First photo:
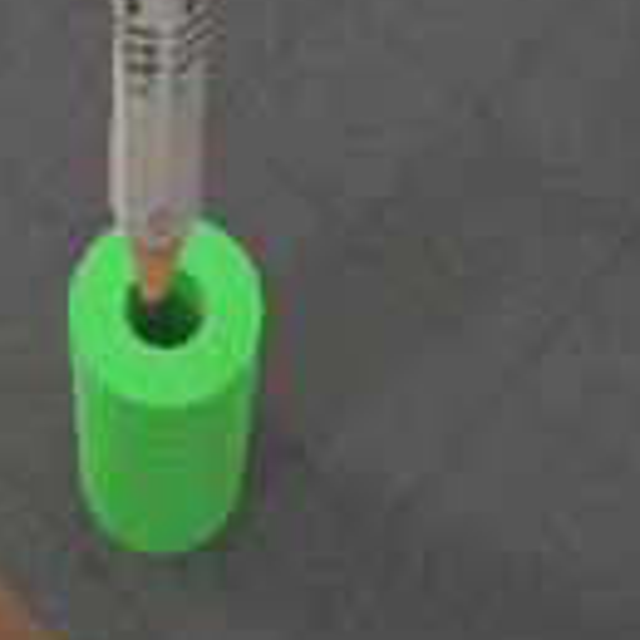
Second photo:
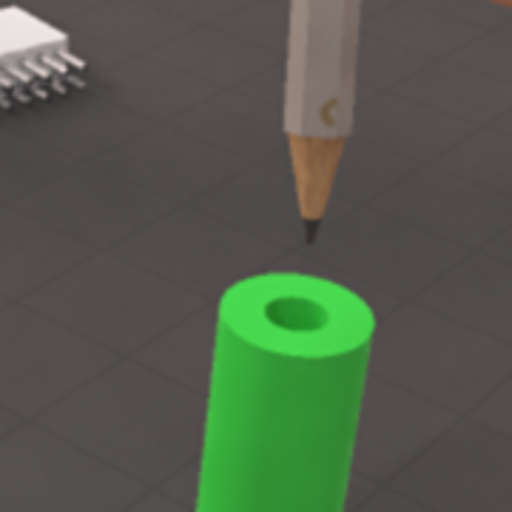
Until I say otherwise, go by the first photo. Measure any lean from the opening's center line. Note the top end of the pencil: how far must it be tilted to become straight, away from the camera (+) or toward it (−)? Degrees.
-18°

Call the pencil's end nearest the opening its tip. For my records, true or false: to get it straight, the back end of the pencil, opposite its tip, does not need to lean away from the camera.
True

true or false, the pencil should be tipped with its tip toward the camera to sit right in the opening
false

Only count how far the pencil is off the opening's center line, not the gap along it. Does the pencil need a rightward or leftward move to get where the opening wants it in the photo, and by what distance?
Rightward, 1 mm

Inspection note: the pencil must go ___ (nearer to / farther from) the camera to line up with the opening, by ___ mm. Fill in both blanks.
Farther from, 6 mm
